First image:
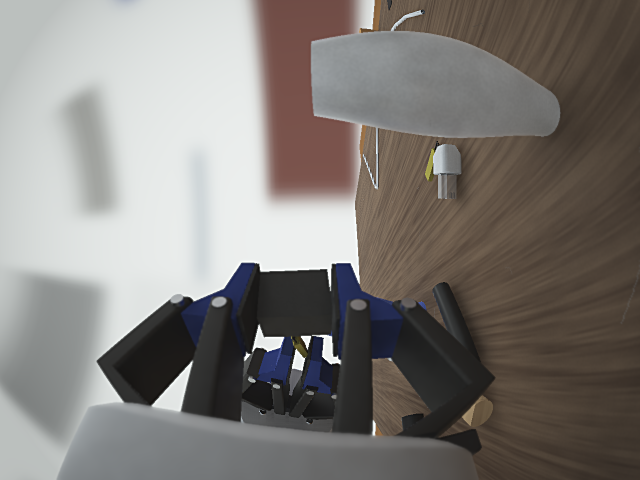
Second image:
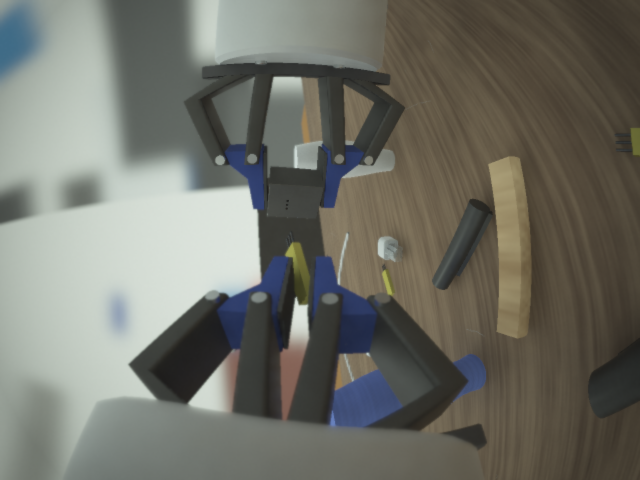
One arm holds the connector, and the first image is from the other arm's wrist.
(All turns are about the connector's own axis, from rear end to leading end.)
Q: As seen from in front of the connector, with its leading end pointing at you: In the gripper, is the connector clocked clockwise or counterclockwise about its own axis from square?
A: counterclockwise

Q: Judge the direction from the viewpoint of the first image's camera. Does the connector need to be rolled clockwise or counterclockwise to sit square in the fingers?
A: clockwise
